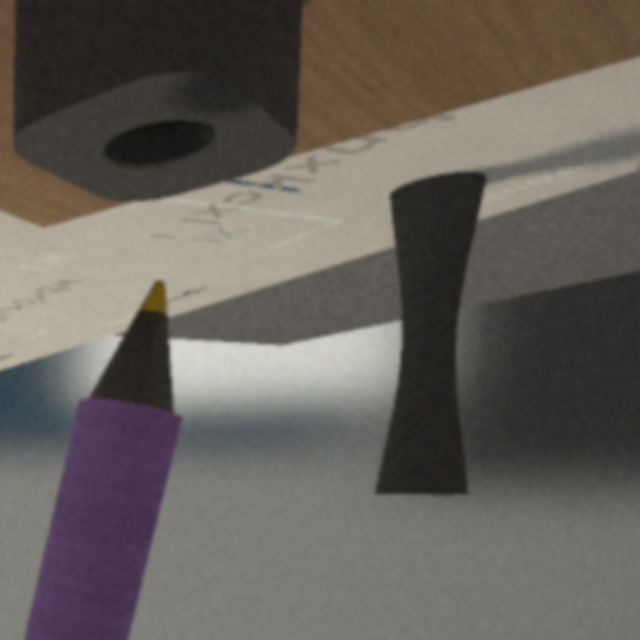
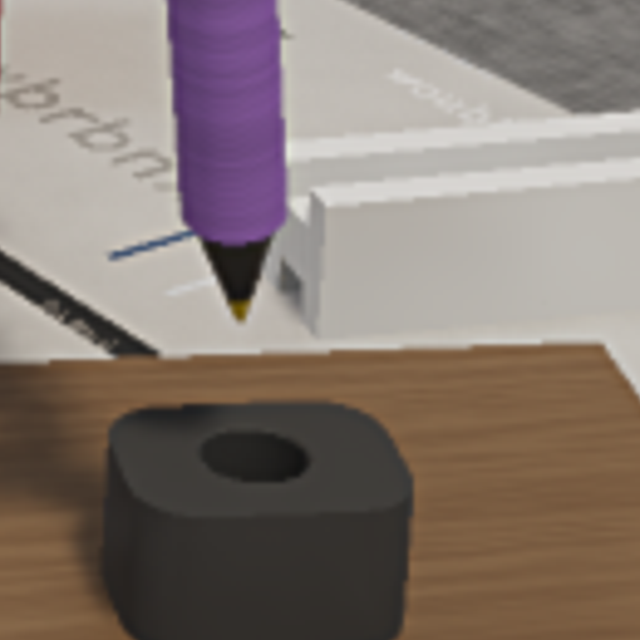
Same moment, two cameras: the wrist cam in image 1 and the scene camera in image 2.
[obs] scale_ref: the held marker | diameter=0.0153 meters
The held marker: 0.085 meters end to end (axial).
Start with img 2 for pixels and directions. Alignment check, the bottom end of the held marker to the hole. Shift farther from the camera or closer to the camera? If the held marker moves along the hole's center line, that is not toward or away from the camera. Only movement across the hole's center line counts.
closer

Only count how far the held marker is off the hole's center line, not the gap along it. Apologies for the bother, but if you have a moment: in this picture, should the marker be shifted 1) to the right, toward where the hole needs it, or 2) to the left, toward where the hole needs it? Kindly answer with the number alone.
1

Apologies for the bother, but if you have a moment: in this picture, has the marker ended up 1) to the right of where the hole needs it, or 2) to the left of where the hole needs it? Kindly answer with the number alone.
2

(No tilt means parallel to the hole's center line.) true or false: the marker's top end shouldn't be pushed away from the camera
false

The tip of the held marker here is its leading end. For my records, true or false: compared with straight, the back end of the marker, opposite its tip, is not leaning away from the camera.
True

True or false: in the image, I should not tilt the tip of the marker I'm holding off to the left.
False

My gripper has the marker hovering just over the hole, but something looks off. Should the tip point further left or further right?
Further left.
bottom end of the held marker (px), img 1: x=160, y=281
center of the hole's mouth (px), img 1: x=158, y=146
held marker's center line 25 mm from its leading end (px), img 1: x=120, y=448
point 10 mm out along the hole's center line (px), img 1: x=156, y=214
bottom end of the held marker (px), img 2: x=240, y=319
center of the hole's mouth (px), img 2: x=253, y=454
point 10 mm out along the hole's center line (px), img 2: x=257, y=392
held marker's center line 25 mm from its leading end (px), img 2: x=232, y=177
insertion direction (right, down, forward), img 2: [-0.01, 0.96, 0.29]
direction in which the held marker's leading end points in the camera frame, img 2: [0.12, 0.89, 0.44]
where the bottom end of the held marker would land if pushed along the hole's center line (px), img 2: x=232, y=447
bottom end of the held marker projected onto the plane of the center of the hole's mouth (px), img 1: x=163, y=136

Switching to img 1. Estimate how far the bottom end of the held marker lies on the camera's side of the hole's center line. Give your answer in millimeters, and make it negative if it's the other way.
+3.2

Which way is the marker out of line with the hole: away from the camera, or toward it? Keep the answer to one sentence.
It is out of line toward the camera.
